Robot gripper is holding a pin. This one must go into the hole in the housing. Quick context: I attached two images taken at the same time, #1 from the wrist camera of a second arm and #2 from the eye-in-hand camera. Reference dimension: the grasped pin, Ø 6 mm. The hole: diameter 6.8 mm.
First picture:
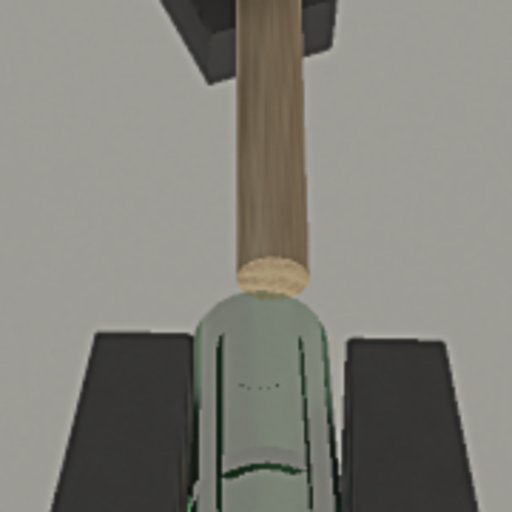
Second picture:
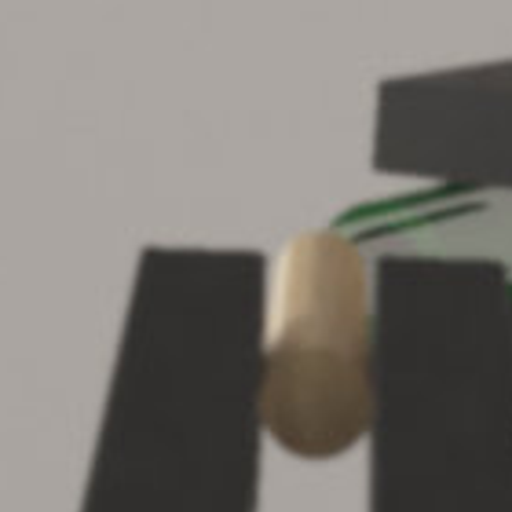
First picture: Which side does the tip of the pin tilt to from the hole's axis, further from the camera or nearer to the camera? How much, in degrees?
24° further

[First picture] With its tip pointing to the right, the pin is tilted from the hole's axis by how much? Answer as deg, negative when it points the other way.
-1

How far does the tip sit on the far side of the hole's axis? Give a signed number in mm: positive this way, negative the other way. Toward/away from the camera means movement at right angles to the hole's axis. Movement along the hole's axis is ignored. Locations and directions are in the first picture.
0
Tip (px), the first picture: (273, 279)
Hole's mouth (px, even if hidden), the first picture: (260, 349)
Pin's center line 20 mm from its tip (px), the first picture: (270, 95)
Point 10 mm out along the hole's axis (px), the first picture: (258, 283)
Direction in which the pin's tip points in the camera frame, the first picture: [0.01, 0.73, -0.69]
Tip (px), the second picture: (321, 274)
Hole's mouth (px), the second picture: (381, 274)
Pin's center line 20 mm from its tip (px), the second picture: (319, 326)
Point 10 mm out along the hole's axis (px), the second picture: (325, 291)
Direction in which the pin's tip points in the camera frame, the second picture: [0.02, 0.01, 1.00]
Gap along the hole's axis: 11 mm
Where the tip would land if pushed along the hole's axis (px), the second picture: (381, 256)
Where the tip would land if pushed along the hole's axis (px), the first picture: (276, 350)

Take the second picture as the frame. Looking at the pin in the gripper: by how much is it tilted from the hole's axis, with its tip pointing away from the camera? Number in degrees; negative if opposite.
+22

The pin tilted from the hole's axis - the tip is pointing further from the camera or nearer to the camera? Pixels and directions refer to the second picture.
Further

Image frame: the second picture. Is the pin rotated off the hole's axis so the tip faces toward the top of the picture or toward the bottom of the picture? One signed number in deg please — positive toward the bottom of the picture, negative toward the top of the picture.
-9

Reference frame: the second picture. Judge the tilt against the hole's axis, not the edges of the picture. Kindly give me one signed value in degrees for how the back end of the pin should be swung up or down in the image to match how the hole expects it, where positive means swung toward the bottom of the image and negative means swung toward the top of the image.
-9°
